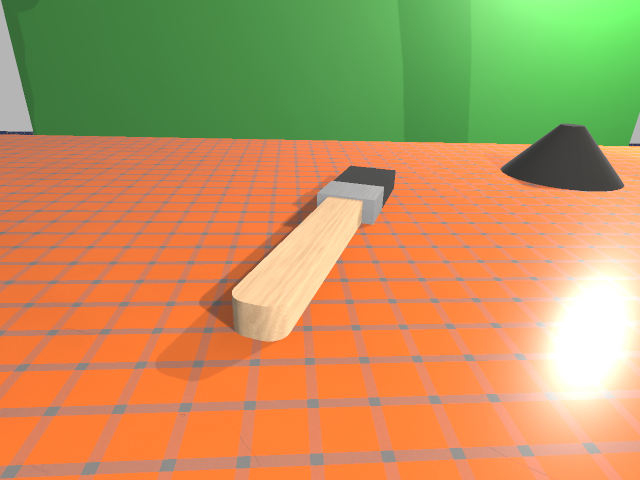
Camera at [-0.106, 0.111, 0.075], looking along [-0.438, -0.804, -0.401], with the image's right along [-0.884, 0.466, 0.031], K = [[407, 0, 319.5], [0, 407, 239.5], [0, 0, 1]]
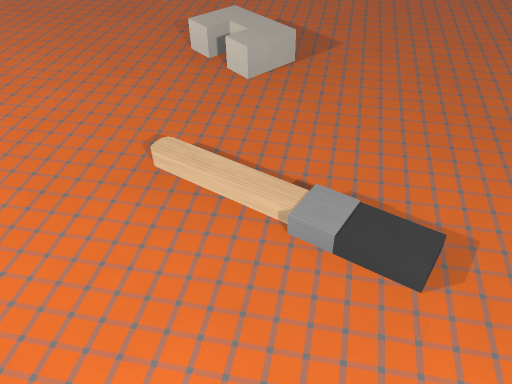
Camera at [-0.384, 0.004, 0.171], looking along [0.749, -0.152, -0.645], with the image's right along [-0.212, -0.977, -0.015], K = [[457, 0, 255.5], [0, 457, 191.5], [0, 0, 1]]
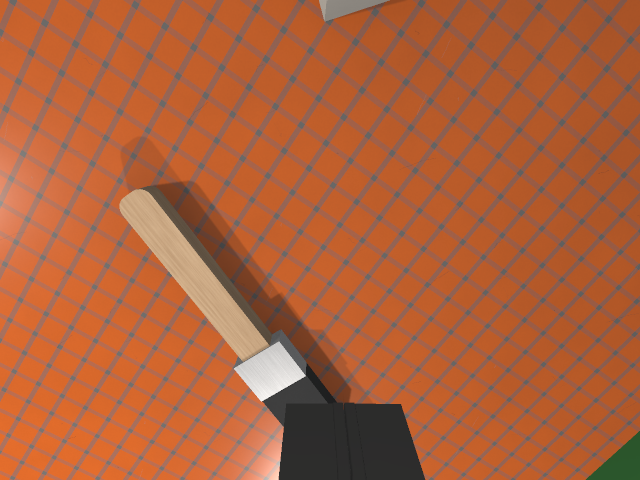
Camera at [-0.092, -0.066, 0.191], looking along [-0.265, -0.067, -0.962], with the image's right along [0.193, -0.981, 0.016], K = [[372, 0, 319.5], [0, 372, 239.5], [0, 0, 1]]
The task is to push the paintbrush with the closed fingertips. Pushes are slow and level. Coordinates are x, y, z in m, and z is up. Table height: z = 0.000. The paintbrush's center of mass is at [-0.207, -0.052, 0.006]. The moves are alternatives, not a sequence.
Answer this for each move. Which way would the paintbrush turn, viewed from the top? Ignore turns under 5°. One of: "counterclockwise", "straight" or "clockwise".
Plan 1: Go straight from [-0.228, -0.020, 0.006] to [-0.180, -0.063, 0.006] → clockwise
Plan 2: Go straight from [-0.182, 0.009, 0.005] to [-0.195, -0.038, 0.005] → clockwise
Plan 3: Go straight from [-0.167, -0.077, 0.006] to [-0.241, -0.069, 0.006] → clockwise
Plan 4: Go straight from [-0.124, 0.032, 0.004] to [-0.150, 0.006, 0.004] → straight
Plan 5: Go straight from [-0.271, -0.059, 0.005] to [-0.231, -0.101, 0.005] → counterclockwise
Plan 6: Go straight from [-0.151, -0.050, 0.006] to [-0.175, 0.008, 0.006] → counterclockwise
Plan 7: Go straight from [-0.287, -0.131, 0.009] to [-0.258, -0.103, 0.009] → straight
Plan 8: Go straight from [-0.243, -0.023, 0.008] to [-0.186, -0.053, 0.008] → clockwise
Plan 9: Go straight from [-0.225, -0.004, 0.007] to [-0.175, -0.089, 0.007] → clockwise
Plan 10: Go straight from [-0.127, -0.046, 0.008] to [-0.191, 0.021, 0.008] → counterclockwise
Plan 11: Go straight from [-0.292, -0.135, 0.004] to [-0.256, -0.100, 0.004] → straight
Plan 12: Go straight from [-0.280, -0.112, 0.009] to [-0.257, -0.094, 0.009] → straight
